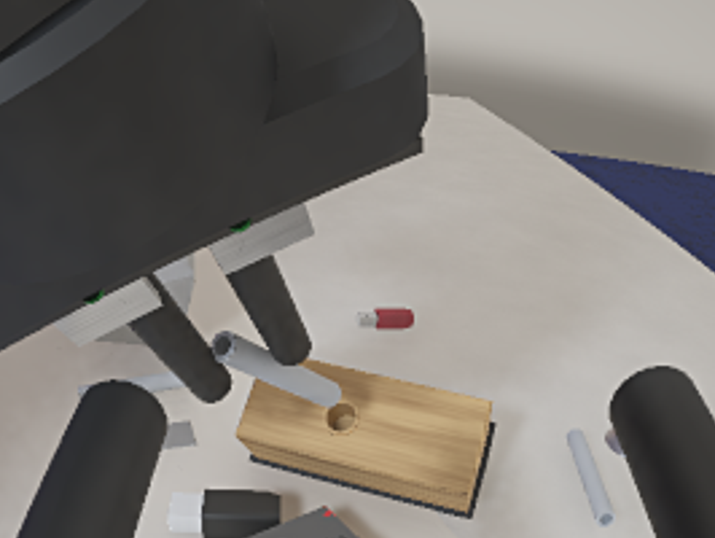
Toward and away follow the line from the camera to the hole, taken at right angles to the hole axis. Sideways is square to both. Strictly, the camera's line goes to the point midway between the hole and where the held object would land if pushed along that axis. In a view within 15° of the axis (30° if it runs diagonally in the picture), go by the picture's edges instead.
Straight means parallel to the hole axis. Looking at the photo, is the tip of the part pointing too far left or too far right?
It's pointing too far right.
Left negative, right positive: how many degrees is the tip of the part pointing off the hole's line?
20°
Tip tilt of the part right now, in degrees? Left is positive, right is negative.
-20°
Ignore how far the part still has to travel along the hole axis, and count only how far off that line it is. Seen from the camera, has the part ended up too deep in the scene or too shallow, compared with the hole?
Too shallow
